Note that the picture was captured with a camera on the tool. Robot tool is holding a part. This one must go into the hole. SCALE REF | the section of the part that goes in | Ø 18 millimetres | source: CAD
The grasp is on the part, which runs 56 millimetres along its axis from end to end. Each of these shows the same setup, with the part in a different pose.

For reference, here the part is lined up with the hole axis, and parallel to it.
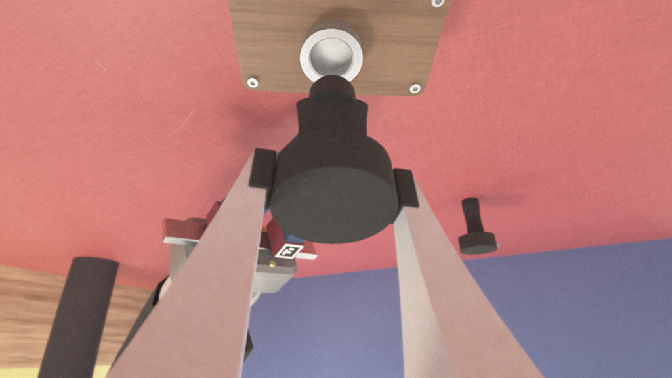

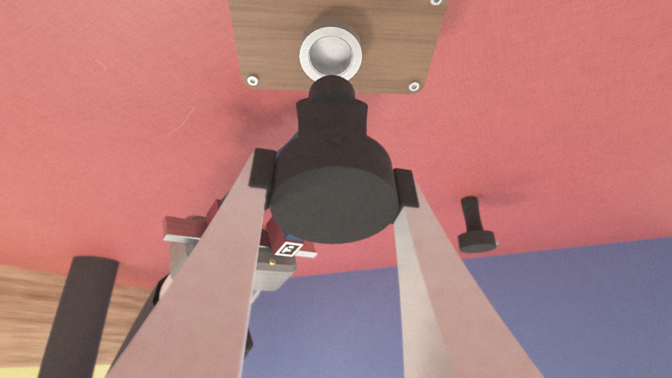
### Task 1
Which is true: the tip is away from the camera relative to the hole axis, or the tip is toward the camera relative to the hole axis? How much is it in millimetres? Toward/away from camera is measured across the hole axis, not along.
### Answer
0.0 mm

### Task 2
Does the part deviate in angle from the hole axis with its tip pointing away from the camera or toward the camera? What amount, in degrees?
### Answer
0°

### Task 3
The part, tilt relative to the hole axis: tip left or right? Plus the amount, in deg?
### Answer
0°

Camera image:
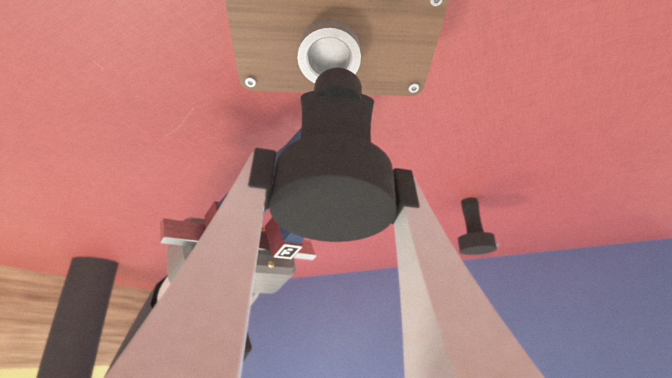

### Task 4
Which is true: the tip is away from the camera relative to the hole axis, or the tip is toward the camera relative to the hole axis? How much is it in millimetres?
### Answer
2.8 mm toward

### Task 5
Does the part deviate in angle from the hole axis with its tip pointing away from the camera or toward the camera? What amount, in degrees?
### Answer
5° toward

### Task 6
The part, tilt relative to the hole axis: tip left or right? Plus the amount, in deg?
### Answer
3° right

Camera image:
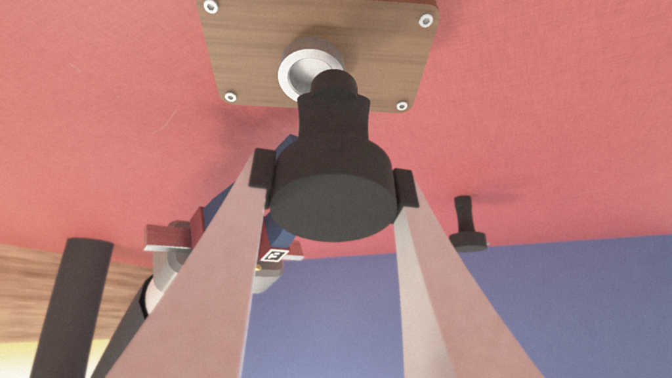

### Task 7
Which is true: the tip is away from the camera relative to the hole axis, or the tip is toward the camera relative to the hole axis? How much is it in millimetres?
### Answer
4.7 mm toward

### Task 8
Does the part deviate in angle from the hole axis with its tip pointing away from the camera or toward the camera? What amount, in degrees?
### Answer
0°

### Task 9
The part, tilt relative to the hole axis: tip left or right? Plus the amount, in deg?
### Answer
0°

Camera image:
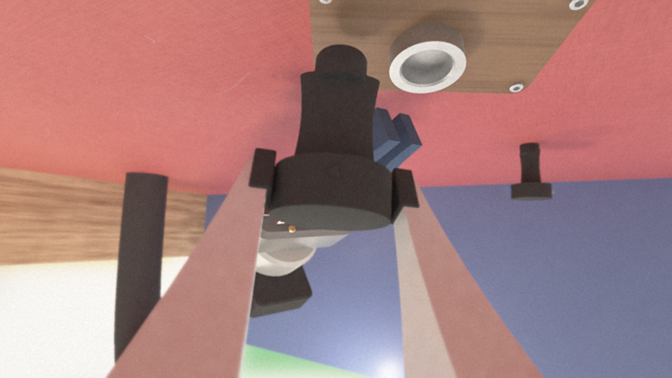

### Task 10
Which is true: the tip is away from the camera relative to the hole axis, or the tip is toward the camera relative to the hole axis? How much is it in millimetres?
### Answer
11.4 mm toward

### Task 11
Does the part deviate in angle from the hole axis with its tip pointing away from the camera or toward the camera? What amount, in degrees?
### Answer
6° toward

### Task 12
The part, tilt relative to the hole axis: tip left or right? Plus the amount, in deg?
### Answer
3° right

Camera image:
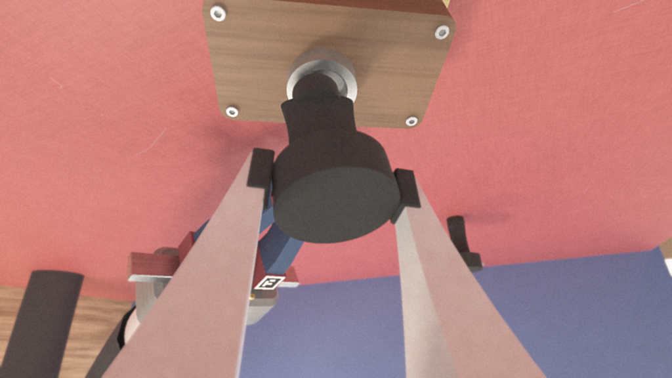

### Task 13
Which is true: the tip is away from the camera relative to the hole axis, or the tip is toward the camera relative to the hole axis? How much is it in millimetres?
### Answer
0.5 mm toward

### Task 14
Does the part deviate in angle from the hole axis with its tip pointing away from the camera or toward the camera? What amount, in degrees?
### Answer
1° toward

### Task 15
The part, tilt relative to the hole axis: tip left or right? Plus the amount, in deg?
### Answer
6° left

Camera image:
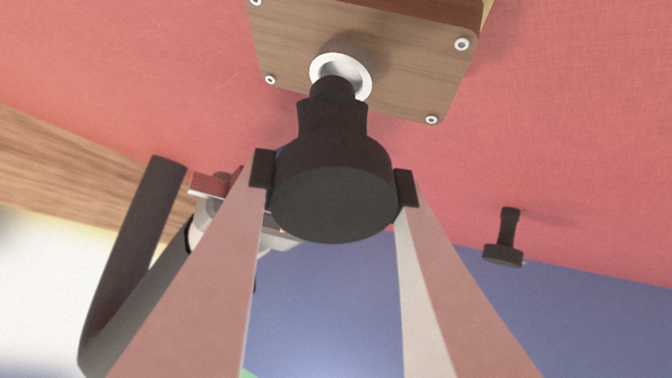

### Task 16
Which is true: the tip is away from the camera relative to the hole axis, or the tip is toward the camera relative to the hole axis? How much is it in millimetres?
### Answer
5.3 mm toward

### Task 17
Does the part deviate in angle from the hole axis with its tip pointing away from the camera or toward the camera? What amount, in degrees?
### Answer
16° away

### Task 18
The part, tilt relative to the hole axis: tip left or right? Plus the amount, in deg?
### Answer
14° left

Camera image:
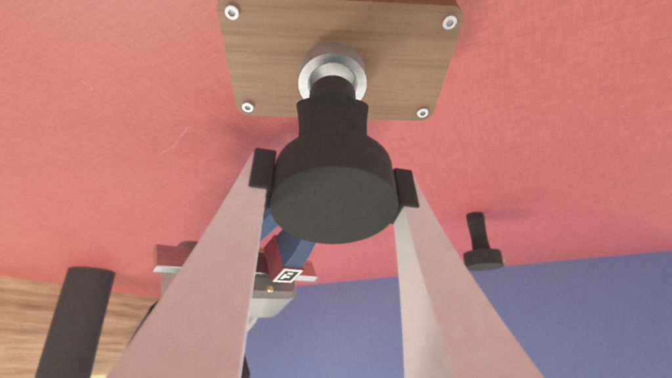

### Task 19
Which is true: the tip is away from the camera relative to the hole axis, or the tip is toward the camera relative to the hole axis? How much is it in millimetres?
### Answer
0.0 mm

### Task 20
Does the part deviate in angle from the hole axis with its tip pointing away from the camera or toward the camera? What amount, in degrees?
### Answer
0°

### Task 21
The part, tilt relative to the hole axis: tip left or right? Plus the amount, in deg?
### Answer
0°
